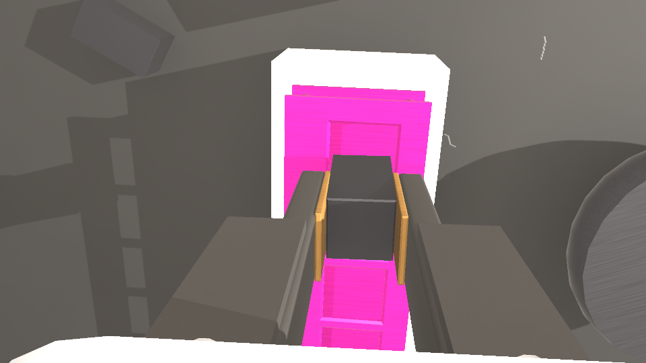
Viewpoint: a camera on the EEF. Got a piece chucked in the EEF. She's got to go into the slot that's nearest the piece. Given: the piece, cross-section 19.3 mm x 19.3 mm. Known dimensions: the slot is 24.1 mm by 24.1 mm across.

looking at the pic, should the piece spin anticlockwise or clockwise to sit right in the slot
clockwise

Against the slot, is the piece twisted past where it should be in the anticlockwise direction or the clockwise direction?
anticlockwise

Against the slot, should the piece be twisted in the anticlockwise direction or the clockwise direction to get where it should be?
clockwise

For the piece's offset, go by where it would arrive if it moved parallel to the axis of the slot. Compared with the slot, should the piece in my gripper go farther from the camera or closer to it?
It should go closer to the camera.

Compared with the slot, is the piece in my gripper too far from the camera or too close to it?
It's too far from the camera.

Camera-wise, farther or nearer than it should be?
Farther

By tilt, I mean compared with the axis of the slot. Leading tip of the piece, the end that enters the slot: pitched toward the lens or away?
Toward the lens

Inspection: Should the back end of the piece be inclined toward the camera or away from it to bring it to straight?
The back end should be inclined 2° toward the camera.
